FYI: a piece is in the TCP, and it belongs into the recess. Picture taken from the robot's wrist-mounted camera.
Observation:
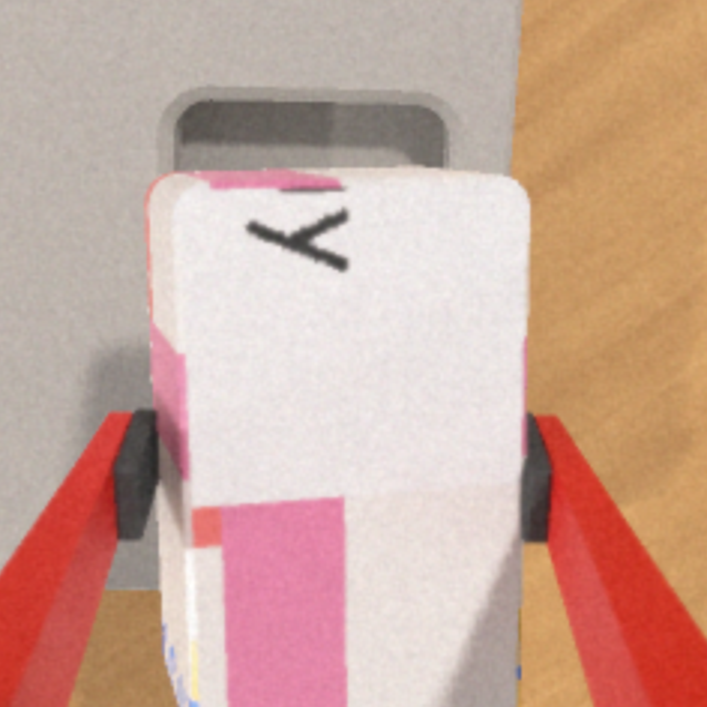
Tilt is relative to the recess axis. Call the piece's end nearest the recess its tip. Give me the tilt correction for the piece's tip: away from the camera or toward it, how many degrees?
Toward the camera, 10.2°
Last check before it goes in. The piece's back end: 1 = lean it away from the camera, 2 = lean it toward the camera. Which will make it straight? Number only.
1
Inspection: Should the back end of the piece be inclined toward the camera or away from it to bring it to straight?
The back end should be inclined 10.2° away from the camera.
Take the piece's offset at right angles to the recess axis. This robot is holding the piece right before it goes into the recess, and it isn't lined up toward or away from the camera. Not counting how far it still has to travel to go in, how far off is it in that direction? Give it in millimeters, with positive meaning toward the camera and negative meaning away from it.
+0.9 mm
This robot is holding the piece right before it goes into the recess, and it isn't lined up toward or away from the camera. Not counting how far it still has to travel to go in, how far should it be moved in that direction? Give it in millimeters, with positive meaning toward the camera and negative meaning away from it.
-0.9 mm
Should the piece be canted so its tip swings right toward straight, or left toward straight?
Right
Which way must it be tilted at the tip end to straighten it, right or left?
right
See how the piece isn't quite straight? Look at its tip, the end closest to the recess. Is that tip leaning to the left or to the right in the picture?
Left
